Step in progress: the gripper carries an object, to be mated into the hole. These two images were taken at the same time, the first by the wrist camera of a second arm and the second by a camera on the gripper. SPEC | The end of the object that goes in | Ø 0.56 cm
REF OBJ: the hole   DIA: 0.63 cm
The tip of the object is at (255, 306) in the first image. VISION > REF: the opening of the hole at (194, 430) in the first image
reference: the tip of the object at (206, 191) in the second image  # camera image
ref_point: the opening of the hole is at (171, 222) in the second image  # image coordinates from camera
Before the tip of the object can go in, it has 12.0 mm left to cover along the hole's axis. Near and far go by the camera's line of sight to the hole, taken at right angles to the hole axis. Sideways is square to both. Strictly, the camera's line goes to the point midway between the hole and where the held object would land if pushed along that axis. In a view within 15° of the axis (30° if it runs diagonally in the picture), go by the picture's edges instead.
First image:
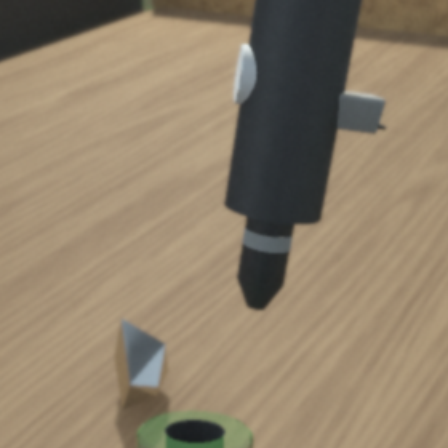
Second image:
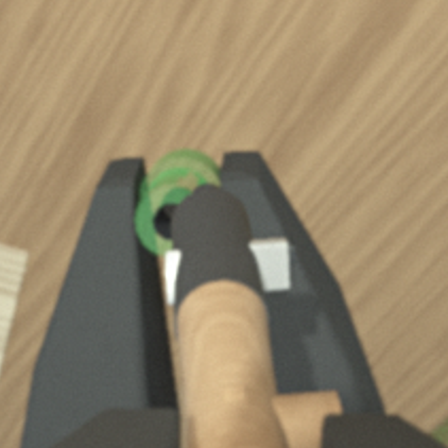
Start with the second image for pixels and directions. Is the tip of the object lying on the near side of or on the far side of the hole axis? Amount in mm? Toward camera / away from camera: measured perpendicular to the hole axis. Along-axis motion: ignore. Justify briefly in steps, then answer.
The second image: tip at (206, 191), hole at (171, 222)
The first image: tip at (255, 306), hole at (194, 430)
Let g be the gap along the axis, d the offset away from the second image's camera, and s the offset to the right in the second image
s ≈ 3.3 mm
In the second image it looks -6.3 mm out along the axis: 0.3 g + 0.95 d - 0.03 s = -6.3
In the first image it looks 14.2 mm out along the axis: 0.93 g - 0.35 d - 0.15 s = 14.2
Solving: g = 11.9 mm, d = -10.3 mm
Answer: Near side, 10.3 mm
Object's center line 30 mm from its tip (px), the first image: (299, 49)
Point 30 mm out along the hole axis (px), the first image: (196, 154)
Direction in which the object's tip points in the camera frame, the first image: [-0.12, 0.96, 0.24]
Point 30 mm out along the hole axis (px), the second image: (144, 284)
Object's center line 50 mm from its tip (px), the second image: (229, 383)
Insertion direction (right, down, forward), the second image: [0.08, -0.05, 1.00]
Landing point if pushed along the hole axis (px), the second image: (212, 173)
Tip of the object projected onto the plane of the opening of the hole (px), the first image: (254, 404)
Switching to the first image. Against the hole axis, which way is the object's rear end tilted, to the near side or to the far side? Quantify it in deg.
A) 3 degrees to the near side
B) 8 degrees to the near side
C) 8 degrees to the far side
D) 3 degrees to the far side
B
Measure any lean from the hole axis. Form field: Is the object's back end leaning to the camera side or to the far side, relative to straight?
The back end leans 8° to the camera side.
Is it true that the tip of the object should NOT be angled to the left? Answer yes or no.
yes
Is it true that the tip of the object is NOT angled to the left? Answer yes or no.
no
